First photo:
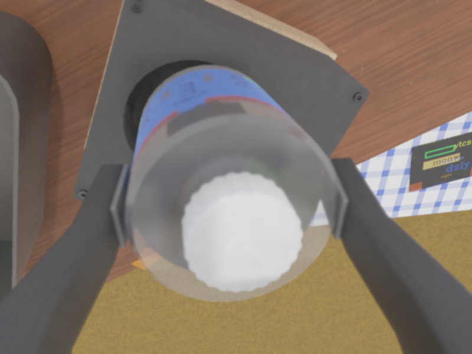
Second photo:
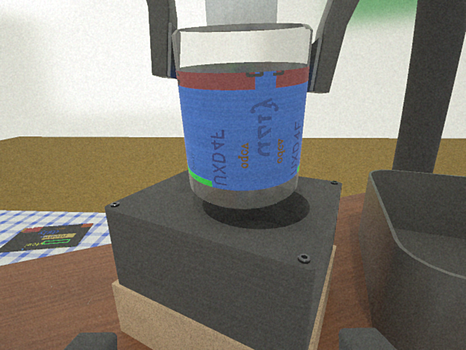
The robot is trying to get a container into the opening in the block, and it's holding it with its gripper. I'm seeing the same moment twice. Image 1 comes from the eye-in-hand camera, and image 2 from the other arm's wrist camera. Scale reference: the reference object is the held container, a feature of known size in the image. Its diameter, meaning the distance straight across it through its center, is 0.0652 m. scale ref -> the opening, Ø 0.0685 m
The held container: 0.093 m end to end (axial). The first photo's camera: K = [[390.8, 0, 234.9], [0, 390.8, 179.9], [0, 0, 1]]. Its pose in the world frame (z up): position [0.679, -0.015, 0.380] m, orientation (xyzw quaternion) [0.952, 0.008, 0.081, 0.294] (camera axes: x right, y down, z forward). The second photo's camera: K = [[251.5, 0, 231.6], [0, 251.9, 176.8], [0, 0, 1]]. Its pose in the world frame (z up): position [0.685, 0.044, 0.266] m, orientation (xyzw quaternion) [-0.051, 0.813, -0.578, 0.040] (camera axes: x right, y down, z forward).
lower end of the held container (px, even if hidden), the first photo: [209, 133]
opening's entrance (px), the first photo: [191, 125]
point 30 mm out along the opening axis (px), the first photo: [195, 155]
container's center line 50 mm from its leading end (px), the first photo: [223, 177]
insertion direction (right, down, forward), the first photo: [-0.15, -0.56, 0.81]
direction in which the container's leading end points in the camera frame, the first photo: [-0.16, -0.43, 0.89]
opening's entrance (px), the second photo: [255, 201]
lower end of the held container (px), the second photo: [243, 180]
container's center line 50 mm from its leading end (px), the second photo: [242, 97]
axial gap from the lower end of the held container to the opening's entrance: 15.5 mm
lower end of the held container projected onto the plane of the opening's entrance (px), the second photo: [243, 203]
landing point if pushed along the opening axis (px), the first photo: [206, 119]
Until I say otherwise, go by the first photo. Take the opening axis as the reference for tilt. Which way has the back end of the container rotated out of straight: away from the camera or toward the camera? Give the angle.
Toward the camera, 8.5°
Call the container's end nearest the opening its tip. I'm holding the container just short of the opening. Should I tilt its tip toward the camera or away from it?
Toward the camera.
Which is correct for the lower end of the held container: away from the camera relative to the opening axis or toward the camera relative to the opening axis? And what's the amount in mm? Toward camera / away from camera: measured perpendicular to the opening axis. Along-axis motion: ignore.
toward, 2.2 mm
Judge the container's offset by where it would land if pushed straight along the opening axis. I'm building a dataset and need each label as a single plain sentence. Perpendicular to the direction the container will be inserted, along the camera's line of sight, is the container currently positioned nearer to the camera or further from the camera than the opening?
It is positioned nearer to the camera.
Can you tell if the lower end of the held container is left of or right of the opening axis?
right
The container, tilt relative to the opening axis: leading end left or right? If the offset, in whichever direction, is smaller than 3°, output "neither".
neither
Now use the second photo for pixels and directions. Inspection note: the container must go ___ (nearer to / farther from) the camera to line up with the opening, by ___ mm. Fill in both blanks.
Farther from, 3.0 mm
